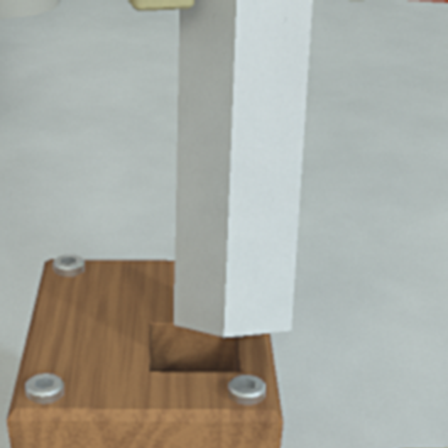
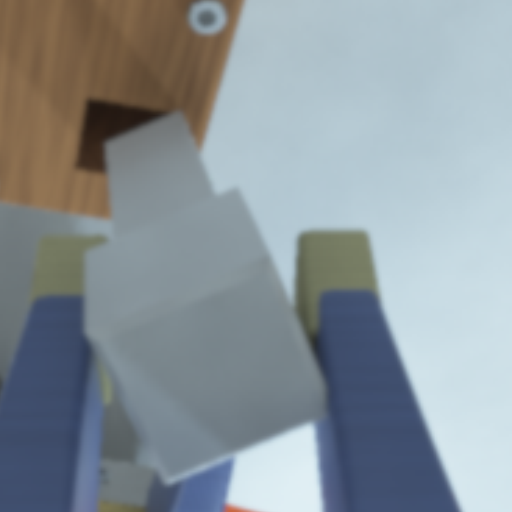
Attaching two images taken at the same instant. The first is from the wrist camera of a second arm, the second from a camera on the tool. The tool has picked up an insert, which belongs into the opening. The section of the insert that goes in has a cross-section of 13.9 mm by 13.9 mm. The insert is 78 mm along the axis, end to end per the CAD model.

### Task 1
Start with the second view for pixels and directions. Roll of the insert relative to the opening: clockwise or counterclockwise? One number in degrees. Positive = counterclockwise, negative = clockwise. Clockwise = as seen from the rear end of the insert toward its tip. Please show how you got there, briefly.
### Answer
Across its tip, its midline runs from (121, 179) to (196, 146)
Matched to the opening, that would run from (118, 156) to (199, 170)
So it's rolled about 34° counterclockwise
=> 34
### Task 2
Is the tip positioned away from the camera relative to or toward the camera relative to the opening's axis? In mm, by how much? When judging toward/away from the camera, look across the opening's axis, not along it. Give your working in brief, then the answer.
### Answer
The second view: tip at (159, 163), opening at (124, 142)
The first view: tip at (231, 327), opening at (194, 346)
Let g be the gap along the axis, d the offset away from the second view's camera, and s the offset to the right in the second view
s ≈ 6.1 mm
In the second view it looks 3.0 mm out along the axis: 0.6 g + 0.8 d - 0.02 s = 3.0
In the first view it looks 3.2 mm out along the axis: 0.85 g - 0.53 d + 0.09 s = 3.2
Solving: g = 3.8 mm, d = 1.1 mm
=> Away, 1.1 mm
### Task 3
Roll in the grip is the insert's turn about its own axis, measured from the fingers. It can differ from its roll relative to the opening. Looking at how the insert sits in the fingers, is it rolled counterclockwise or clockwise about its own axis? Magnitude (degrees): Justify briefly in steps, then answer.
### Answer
Across its tip, its midline runs from (121, 179) to (196, 146)
Square in the fingers, that would run from (118, 165) to (200, 161)
So it's rolled about 21° counterclockwise
=> Counterclockwise, 21°
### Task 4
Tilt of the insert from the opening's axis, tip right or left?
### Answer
Left
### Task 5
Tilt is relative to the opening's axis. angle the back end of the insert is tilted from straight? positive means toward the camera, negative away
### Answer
+22°
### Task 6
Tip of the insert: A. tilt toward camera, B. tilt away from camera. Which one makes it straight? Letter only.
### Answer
A
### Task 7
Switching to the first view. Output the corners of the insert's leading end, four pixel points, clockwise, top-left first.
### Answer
(173, 324), (238, 319), (291, 330), (224, 336)
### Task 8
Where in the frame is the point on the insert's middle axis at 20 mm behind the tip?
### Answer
(237, 199)
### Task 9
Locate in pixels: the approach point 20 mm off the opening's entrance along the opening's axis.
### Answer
(196, 234)
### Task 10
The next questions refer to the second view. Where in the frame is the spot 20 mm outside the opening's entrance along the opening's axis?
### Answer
(119, 219)
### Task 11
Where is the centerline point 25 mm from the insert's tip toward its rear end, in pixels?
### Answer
(171, 210)
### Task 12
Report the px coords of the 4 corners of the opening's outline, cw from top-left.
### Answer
(87, 97), (176, 114), (158, 183), (74, 168)
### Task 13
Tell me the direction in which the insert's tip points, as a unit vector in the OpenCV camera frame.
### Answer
[-0.12, -0.39, 0.91]
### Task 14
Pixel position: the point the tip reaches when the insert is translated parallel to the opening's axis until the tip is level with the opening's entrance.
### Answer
(159, 149)
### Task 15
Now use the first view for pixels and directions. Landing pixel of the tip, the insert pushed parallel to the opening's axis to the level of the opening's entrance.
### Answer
(230, 347)
